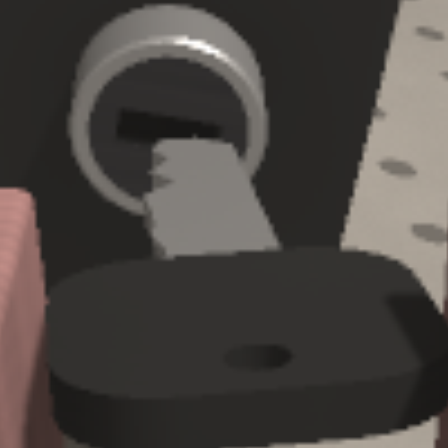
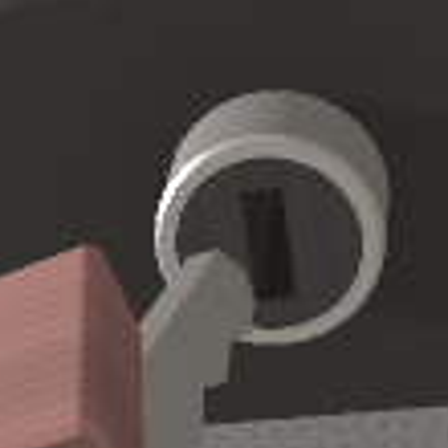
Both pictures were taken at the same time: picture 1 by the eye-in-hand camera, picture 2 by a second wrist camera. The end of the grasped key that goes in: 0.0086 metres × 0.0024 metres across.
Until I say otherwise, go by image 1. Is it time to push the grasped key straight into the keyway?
Not yet. Swing the grasped key's back end 5° to the left and 10° further from the camera, pivoting on its leading end. Turn it 12° clockwise, as seen from its back end. Shift the grasped key 0.9 mm to the left and 1.7 mm further from the camera. Then slide it straight in.
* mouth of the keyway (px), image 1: (168, 132)
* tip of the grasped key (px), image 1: (179, 152)
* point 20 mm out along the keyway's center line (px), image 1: (168, 233)
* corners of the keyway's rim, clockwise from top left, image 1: (120, 108), (222, 125), (216, 157), (114, 140)
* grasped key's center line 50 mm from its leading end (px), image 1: (254, 373)
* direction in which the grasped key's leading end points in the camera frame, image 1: [-0.16, -0.37, 0.91]
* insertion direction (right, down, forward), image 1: [-0.07, -0.52, 0.85]
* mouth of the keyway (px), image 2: (268, 245)
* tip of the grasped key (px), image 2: (234, 288)
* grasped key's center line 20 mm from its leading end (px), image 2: (149, 419)
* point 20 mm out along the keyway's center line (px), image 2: (244, 376)
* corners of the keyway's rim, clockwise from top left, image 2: (239, 192), (281, 187), (296, 297), (256, 301)
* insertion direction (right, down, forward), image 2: [0.15, -0.61, 0.78]
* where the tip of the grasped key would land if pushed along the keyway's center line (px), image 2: (244, 240)
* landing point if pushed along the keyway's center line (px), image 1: (178, 115)
